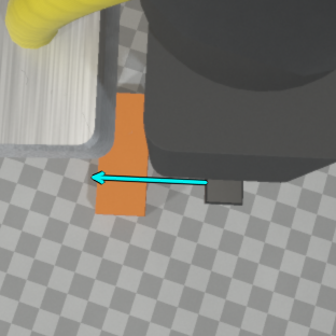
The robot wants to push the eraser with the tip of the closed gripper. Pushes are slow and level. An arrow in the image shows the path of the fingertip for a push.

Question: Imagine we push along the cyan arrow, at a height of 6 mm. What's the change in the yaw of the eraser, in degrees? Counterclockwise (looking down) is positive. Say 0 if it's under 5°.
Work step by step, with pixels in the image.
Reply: The push goes from [205, 182] to [93, 177].
In the image, it goes mostly left.
The center of mass is at [124, 154].
The push's line passes below the center of mass.
Pushing left, below the center of mass, turns it clockwise.
Answer: -46
